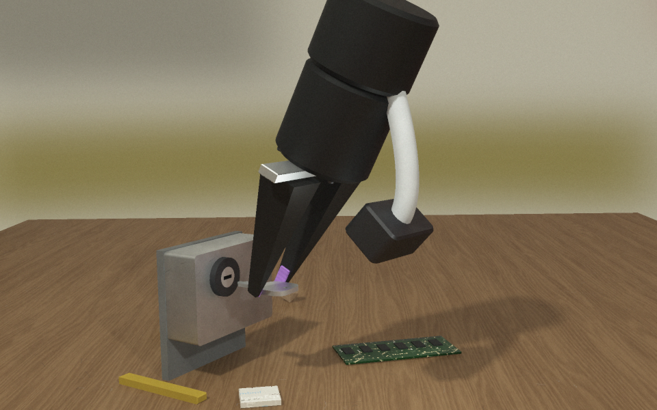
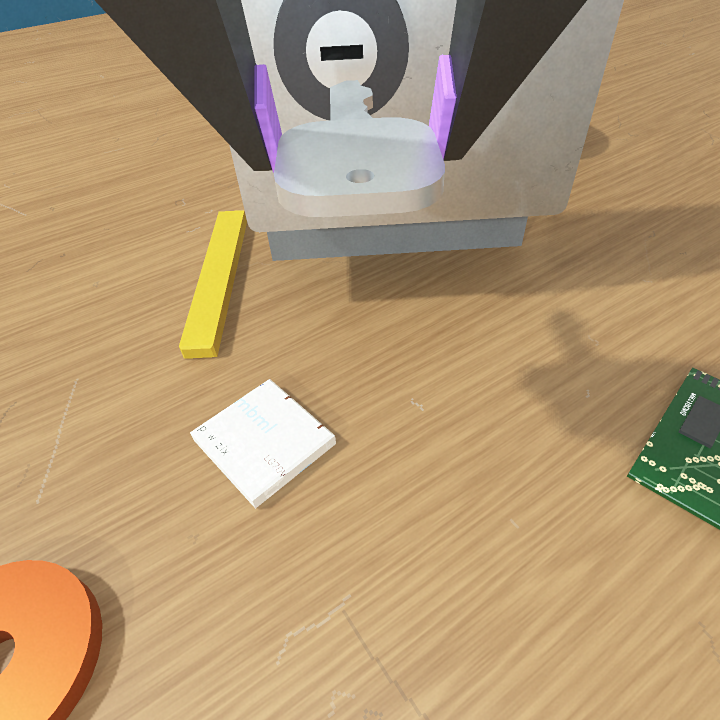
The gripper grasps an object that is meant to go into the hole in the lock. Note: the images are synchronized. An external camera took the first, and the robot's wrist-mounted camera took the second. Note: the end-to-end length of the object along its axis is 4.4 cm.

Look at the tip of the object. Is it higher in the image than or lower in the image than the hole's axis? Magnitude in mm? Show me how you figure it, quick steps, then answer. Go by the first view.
Tip at [238, 283], hole at [227, 277]
Gap along the axis ≈ 8.3 mm
Pushed straight in, it lands at [229, 281]
Its miss has a component of 4.4 px down in the image
Scale that way ≈ 1.46 px/mm
Offset = 4.4 / 1.46 = 3.0 mm
Answer: 3.0 mm lower
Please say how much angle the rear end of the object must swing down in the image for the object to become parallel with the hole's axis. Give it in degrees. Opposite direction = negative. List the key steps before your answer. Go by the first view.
Tip at [238, 283]
30 mm back along its center line: [274, 288]
If it were straight, that would be at [274, 288]
The difference has a component of 0.0 px up in the image
At about 1.51 px/mm, that's 0.0 / 1.51 = 0.0 mm
Its rear end leans asin(0.0 / 30) = 0° that way
Answer: 0
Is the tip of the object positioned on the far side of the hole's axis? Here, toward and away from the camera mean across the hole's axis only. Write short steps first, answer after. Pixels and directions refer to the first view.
The first view: tip at [238, 283], hole at [227, 277]
The second view: tip at [351, 86], hole at [341, 52]
Let g be the gap along the axis, d the offset away from the first view's camera, and s the offset downward in the first view
s ≈ 3.0 mm
In the first view it looks 8.0 mm out along the axis: 0.78 g + 0.62 d = 8.0
In the second view it looks 1.5 mm across the axis (right is positive): 0.96 d - 0.29 s = 1.5
Solving: g = 8.3 mm, d = 2.5 mm
Answer: Yes
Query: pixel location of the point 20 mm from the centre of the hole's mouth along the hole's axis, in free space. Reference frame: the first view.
[250, 280]
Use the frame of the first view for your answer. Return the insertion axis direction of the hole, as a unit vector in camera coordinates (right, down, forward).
[-0.85, -0.06, 0.53]
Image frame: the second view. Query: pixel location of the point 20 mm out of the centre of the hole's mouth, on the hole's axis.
[344, 89]
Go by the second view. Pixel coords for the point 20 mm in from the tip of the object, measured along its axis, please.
[355, 129]
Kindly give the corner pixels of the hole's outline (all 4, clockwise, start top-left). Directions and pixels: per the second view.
[319, 46], [362, 44], [363, 58], [321, 60]
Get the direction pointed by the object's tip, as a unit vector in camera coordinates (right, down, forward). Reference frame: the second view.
[-0.05, -0.73, 0.68]
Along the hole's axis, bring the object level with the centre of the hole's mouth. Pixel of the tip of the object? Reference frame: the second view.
[350, 72]
